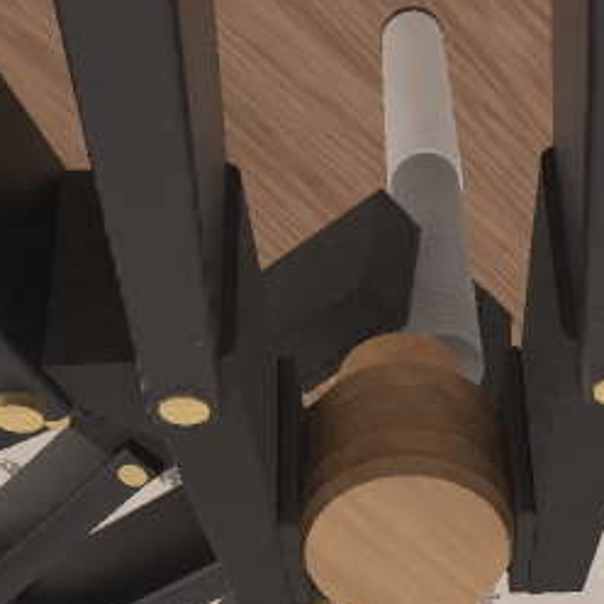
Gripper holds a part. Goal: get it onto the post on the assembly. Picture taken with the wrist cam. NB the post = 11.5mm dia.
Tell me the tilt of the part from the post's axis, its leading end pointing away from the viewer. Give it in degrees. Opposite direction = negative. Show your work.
Leading end at [401, 386]
30 mm back along its center line: [406, 536]
If it were straight, that would be at [408, 532]
The difference has a component of 3.3 px away from the viewer
At about 6.48 px/mm, that's 3.3 / 6.48 = 0.5 mm
Its back end leans asin(0.5 / 30) = 1° that way, so its leading end points toward the viewer
Answer: -1
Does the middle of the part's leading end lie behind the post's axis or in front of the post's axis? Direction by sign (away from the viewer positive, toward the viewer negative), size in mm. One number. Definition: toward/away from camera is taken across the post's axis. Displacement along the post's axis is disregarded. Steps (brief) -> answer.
Leading end at [401, 386], post at [441, 370]
Gap along the axis ≈ 2.6 mm
Pushed straight on, it lands at [400, 375]
Its miss has a component of 2.3 px away from the viewer
Scale that way ≈ 6.15 px/mm
Offset = 2.3 / 6.15 = 0.4 mm
Answer: +0.4
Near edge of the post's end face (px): [439, 334]
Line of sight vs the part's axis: 36 deg
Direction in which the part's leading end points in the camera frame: [-0.01, -0.65, 0.76]
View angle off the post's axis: 34 deg
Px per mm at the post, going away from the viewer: 6.2
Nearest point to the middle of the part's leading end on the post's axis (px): [442, 381]
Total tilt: 1 deg
